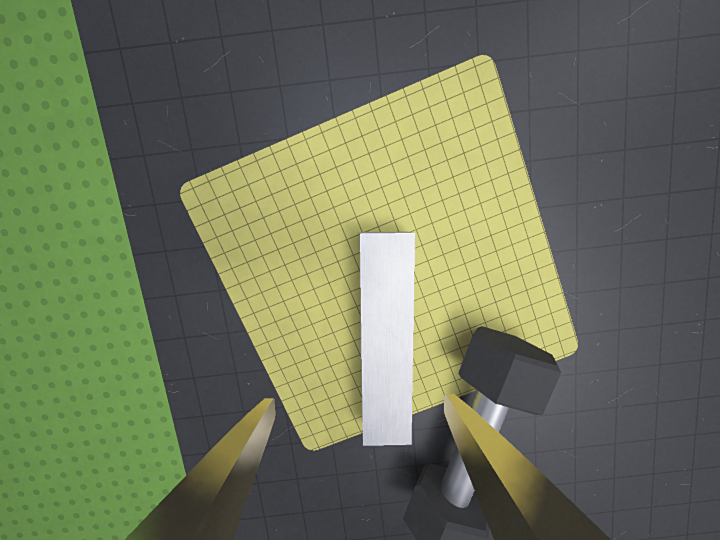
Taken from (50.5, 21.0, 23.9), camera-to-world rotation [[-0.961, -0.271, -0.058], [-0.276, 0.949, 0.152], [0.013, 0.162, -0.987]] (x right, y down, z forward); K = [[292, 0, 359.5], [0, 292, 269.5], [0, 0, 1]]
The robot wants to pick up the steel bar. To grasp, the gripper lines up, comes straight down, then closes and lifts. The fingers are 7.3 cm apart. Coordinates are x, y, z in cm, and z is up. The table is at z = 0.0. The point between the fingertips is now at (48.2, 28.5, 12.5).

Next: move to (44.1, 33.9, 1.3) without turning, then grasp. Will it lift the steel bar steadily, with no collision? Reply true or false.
false

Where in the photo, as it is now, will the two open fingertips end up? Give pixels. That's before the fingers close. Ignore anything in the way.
(343, 393) and (430, 391)

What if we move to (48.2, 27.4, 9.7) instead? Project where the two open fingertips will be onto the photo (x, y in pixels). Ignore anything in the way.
(294, 354) and (435, 351)

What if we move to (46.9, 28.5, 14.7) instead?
(293, 455) and (497, 450)

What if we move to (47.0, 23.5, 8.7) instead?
(337, 285) and (474, 282)

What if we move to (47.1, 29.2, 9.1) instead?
(308, 384) and (440, 381)
